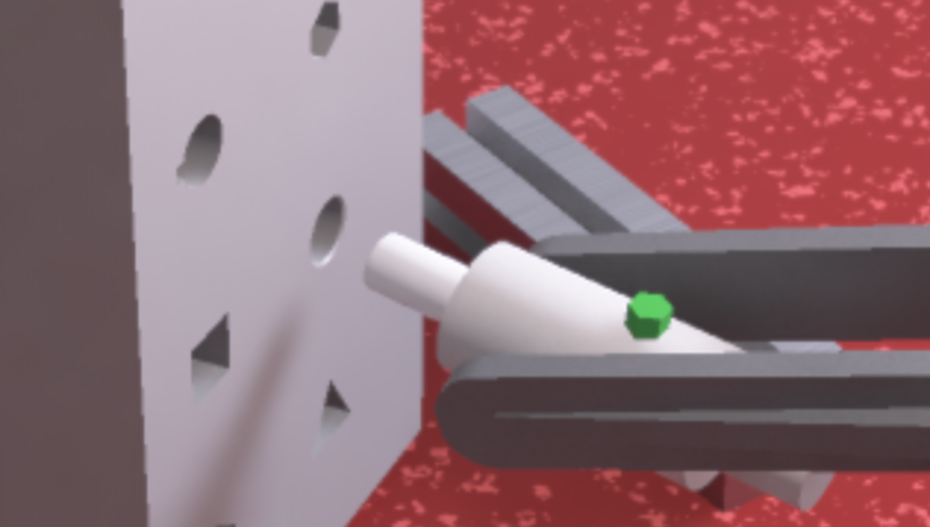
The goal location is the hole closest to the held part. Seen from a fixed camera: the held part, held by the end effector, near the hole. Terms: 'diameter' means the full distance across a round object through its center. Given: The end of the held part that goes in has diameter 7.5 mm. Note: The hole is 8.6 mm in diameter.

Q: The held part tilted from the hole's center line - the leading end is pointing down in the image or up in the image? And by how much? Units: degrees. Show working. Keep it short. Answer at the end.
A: Leading end at [380, 260]
20 mm back along its center line: [515, 323]
If it were straight, that would be at [528, 299]
The difference has a component of 27.1 px down in the image
At about 8.17 px/mm, that's 27.1 / 8.17 = 3.3 mm
Its rear end leans asin(3.3 / 20) = 9° that way, so its leading end points up in the image
Answer: 9° up
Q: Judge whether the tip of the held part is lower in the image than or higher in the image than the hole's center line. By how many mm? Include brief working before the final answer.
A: Leading end at [380, 260], hole at [328, 230]
Gap along the axis ≈ 7.6 mm
Pushed straight in, it lands at [325, 245]
Its miss has a component of 15.3 px down in the image
Scale that way ≈ 8.06 px/mm
Offset = 15.3 / 8.06 = 1.9 mm
Answer: 1.9 mm lower
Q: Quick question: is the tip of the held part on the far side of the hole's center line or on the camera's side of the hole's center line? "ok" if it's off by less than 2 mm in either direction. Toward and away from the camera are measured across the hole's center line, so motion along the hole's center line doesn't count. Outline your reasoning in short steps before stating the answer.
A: Leading end at [380, 260], hole at [328, 230]
Gap along the axis ≈ 7.6 mm
Pushed straight in, it lands at [325, 245]
Its miss has a component of 1.9 px away from the camera
Scale that way ≈ 3.13 px/mm
Offset = 1.9 / 3.13 = 0.6 mm
Answer: ok
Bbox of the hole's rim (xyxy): [311, 197, 344, 264]
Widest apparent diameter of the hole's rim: 69 px
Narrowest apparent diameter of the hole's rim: 27 px
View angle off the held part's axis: 65°
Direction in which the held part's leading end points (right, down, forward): [-0.90, -0.37, 0.25]
